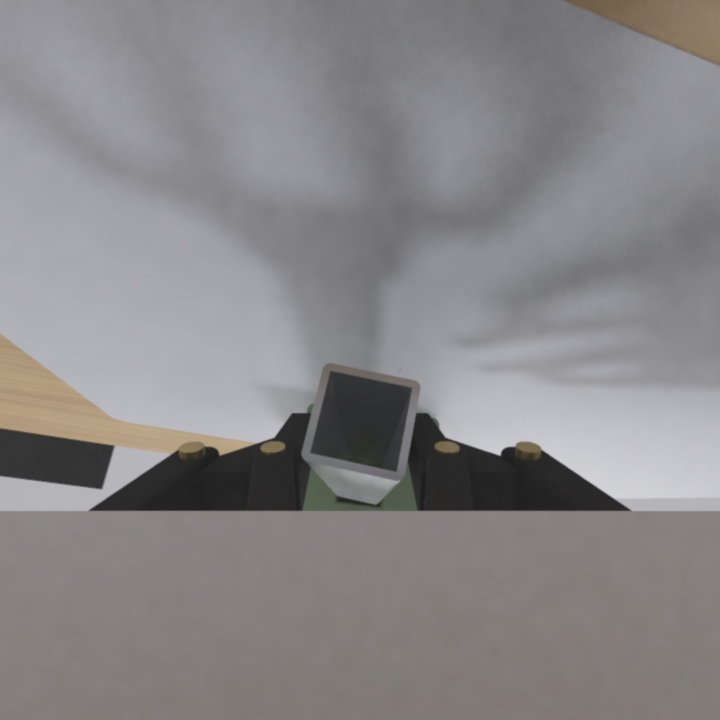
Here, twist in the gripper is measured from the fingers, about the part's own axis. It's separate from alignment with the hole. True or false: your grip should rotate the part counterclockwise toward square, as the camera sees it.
True
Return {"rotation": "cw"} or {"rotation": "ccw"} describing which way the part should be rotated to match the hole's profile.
{"rotation": "ccw"}
